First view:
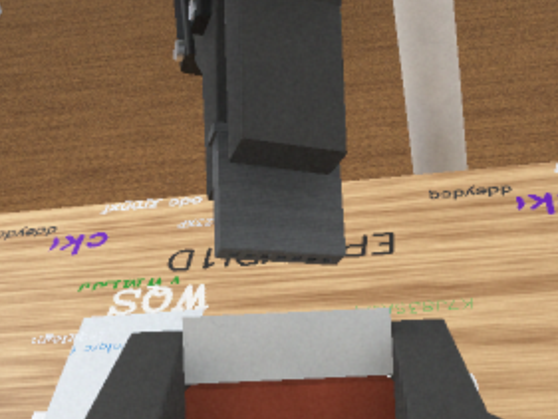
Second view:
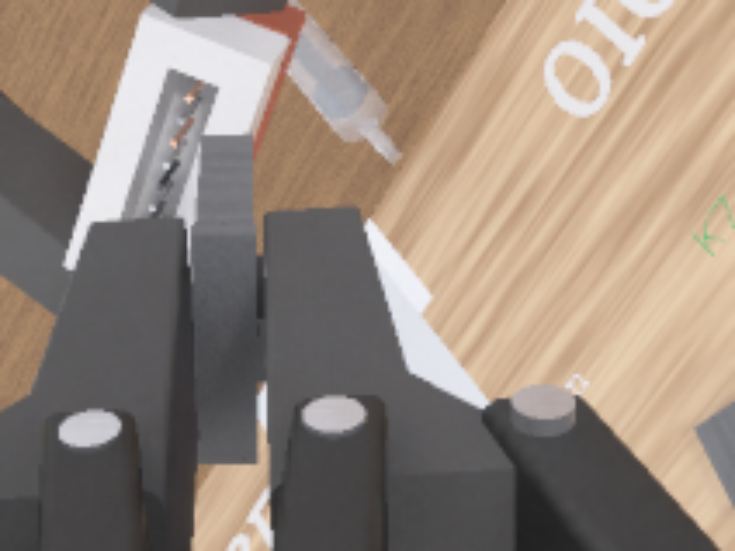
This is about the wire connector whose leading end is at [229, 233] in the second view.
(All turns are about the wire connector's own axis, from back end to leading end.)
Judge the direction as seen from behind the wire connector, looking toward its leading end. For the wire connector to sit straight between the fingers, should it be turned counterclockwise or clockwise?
counterclockwise
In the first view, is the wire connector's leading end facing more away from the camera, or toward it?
toward
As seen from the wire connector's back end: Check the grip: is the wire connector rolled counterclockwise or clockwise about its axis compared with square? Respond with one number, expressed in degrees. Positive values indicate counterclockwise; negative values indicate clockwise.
-3
